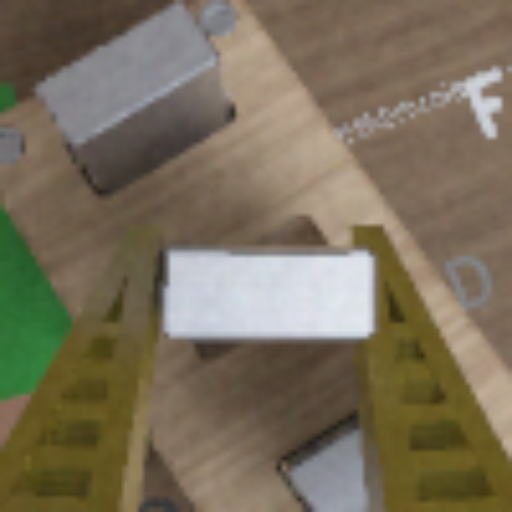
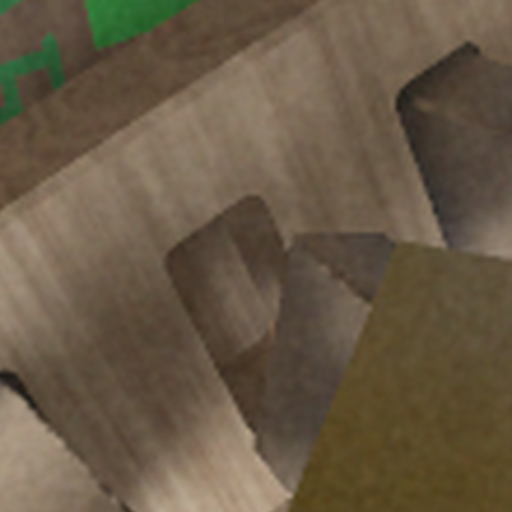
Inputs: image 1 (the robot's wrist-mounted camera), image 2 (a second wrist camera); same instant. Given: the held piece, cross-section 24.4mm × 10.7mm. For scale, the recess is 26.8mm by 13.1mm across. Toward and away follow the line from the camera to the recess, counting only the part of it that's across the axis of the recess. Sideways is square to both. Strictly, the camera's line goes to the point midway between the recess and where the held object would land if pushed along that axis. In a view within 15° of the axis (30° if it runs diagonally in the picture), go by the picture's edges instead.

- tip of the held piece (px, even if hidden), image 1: (245, 279)
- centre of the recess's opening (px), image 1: (256, 287)
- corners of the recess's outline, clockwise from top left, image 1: (160, 298), (305, 209), (352, 275), (205, 367)
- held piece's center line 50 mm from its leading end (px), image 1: (268, 294)
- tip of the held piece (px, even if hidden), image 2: (316, 343)
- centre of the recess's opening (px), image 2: (255, 318)
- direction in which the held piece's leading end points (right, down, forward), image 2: [-0.43, -0.34, 0.84]
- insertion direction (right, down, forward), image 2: [-0.56, -0.27, 0.78]
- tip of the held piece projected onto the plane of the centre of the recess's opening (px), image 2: (258, 305)
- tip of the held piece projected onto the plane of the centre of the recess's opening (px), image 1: (247, 287)

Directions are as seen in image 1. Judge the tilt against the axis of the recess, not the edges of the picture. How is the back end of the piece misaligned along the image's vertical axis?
Tilted down

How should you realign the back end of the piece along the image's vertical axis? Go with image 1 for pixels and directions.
Tilt it up

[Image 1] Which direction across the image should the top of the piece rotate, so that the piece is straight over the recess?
Left

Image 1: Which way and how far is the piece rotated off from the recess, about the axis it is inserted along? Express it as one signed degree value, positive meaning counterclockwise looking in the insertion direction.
-34°

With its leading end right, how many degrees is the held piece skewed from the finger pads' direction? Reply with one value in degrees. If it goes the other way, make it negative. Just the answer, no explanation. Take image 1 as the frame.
-4
